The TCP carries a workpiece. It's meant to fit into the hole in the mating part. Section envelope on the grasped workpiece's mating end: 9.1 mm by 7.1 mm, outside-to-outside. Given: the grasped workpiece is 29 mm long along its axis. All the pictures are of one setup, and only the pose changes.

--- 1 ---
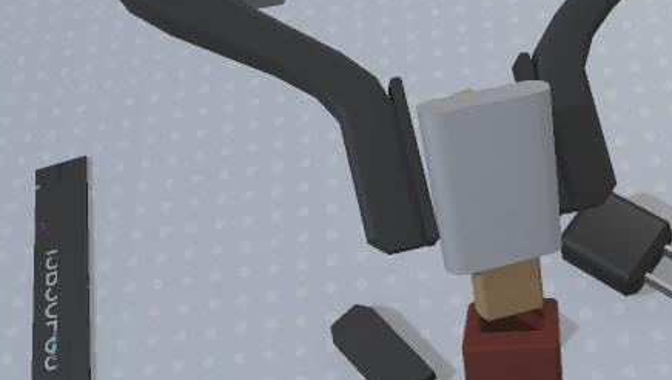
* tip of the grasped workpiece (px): (509, 305)
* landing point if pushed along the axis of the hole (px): (511, 320)
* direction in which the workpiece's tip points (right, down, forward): [0.12, 0.91, 0.41]
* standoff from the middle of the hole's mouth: 2.4 mm

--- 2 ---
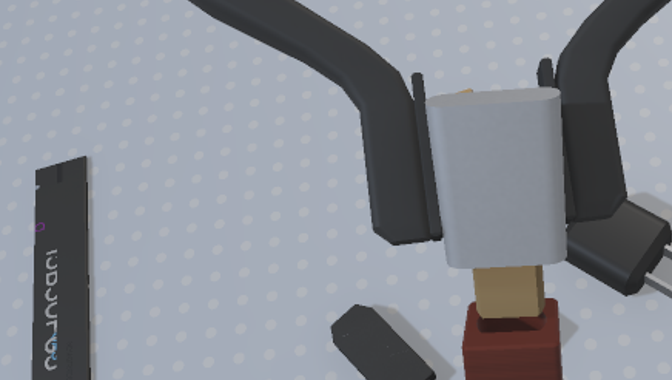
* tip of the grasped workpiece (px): (511, 307)
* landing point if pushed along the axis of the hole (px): (512, 321)
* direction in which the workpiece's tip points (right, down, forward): [0.09, 0.92, 0.38]
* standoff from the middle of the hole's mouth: 2.0 mm

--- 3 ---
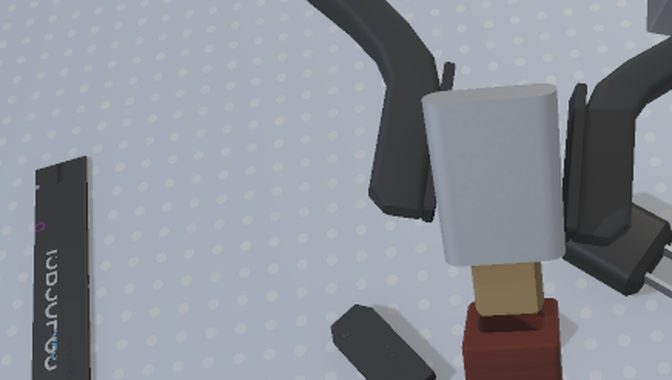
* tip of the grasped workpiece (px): (510, 305)
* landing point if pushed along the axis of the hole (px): (511, 321)
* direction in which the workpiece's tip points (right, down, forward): [0.10, 0.92, 0.38]
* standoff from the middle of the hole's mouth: 2.4 mm

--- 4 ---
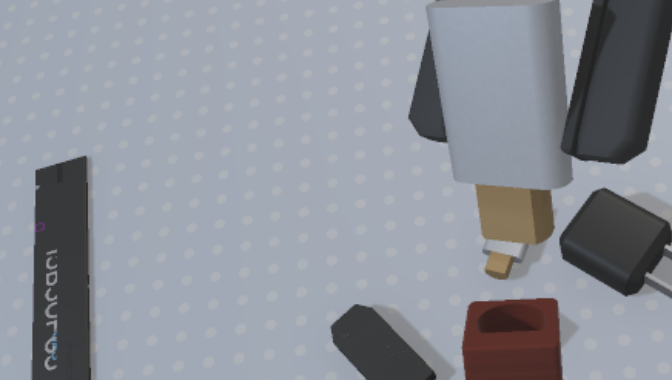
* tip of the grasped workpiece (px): (518, 233)
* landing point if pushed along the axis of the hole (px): (526, 328)
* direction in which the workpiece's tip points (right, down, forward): [0.12, 0.92, 0.38]
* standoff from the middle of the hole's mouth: 13.6 mm
